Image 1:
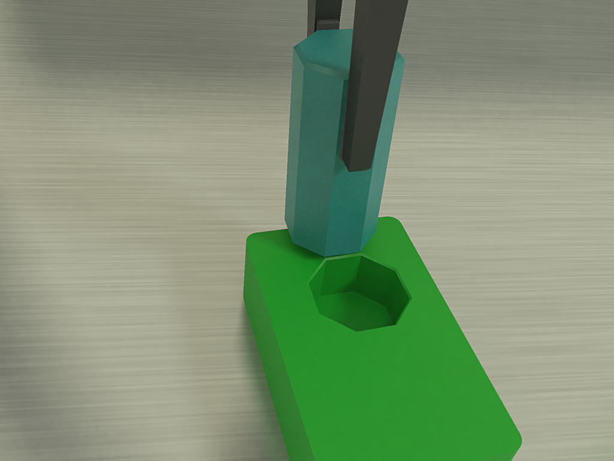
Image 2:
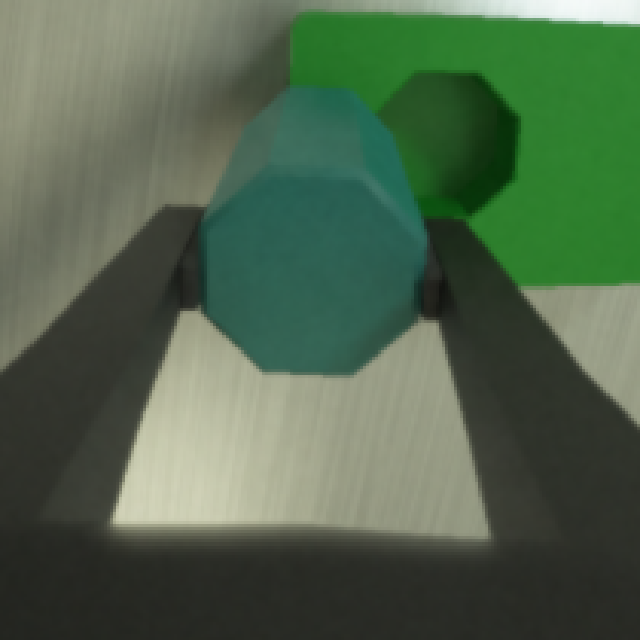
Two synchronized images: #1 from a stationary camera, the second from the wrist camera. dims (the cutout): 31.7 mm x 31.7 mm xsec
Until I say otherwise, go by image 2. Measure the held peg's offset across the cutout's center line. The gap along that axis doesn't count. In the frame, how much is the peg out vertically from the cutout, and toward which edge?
1 mm, toward the bottom edge
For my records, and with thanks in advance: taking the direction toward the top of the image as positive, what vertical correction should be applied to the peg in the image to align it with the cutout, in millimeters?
+1 mm
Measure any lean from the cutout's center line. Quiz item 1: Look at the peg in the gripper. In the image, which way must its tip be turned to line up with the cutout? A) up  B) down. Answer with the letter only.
B
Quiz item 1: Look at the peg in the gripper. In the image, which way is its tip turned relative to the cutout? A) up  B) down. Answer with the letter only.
A
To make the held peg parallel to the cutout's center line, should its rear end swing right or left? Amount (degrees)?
3 degrees right
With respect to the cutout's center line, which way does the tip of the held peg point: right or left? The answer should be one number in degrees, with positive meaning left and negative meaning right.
-3
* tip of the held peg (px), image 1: (329, 228)
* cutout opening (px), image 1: (359, 290)
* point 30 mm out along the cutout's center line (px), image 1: (374, 224)
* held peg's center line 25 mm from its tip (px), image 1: (335, 171)
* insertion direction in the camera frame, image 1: [-0.10, 0.73, 0.68]
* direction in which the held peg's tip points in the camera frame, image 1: [-0.06, 0.76, 0.65]
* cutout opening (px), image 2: (445, 147)
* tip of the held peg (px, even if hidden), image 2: (316, 159)
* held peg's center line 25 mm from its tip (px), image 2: (315, 191)
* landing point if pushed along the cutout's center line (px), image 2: (316, 156)
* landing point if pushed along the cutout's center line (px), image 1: (328, 234)
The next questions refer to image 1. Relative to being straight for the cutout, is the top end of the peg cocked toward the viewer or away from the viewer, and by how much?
Away from the viewer, 2°
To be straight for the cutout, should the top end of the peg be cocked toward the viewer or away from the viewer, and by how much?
Toward the viewer, 2°
